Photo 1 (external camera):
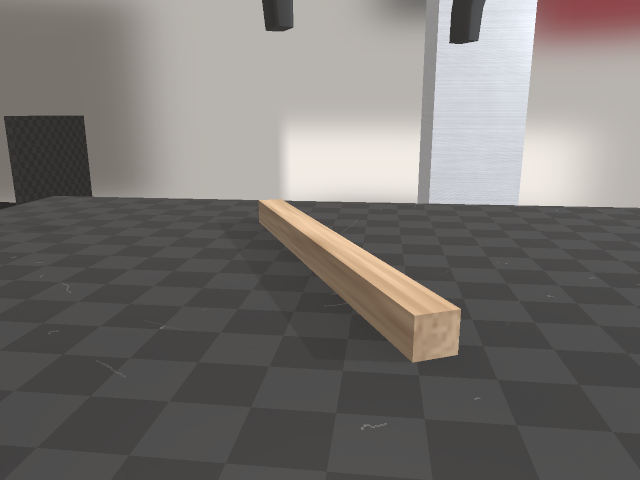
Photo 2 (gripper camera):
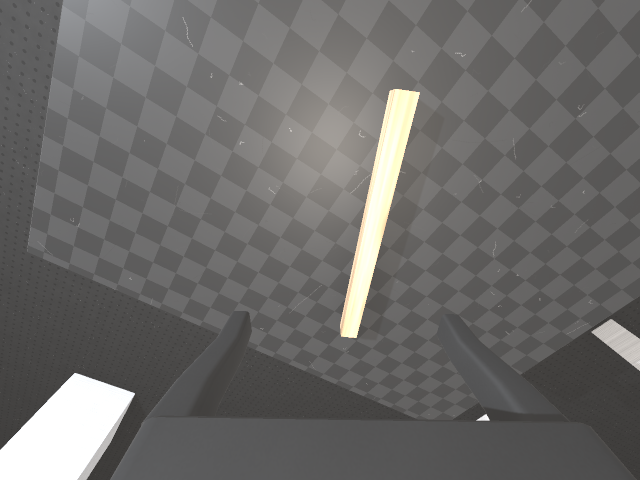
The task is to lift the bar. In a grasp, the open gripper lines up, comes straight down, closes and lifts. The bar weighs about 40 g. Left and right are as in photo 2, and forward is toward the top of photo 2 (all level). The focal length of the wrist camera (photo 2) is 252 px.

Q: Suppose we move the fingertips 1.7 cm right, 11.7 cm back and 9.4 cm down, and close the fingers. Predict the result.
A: The fingers miss it, and close on air.

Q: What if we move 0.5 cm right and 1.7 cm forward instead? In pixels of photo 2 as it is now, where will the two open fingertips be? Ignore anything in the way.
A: [256, 297] and [455, 300]

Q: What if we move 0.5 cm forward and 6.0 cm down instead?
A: [270, 257] and [406, 259]

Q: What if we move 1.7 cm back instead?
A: [254, 345] and [432, 348]

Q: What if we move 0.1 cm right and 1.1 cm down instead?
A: [257, 308] and [432, 311]

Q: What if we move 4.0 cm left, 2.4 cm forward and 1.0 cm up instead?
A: [151, 297] and [371, 301]

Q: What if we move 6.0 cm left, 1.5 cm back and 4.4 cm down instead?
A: [184, 293] and [324, 295]

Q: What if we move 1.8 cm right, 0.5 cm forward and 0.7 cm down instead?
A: [285, 307] and [468, 310]

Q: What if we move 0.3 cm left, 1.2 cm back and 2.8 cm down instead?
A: [259, 304] and [412, 307]
